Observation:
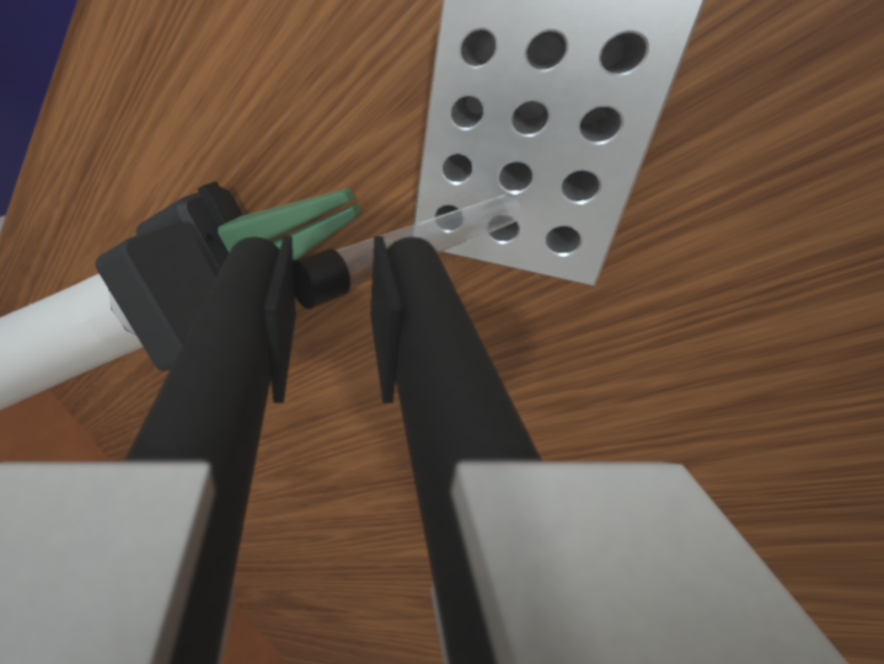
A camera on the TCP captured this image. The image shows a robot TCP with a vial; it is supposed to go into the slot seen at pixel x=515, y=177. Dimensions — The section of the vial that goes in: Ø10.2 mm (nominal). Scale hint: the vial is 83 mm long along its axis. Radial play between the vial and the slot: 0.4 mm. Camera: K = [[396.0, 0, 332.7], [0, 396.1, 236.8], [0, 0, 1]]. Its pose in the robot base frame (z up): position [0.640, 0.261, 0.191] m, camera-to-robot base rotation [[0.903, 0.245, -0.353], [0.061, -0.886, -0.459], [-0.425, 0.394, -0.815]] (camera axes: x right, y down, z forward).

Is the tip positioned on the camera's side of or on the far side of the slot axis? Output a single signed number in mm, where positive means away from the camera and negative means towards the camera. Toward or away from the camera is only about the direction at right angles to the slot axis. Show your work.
Tip at [507, 209], slot at [515, 177]
Gap along the axis ≈ 11.8 mm
Pushed straight in, it lands at [509, 198]
Its miss has a component of 21.5 px away from the camera
Scale that way ≈ 2.68 px/mm
Offset = 21.5 / 2.68 = 8.0 mm
So: 8.0

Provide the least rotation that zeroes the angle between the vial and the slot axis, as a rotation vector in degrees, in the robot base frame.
[-2, 30, 0]

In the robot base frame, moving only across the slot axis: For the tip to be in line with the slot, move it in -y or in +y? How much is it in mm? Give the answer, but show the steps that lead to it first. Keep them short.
Move right ≈ 0.5 mm, along [1.00, 0.08, 0.00]
Move away from the camera ≈ -8.0 mm, along [0.08, -1.00, 0.00]
y: 0.5 × 0.08 + -8.0 × -1.0 = 8.0 mm
So: 8.0 mm +y

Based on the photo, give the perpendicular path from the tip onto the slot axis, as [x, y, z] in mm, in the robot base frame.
[-0.1, 8.1, 0.0]

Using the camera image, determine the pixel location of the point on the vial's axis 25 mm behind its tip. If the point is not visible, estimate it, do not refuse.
[460, 226]

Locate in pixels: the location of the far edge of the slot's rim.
[512, 191]

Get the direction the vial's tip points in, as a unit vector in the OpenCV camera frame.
[0.82, -0.25, 0.52]

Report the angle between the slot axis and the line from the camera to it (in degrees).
16
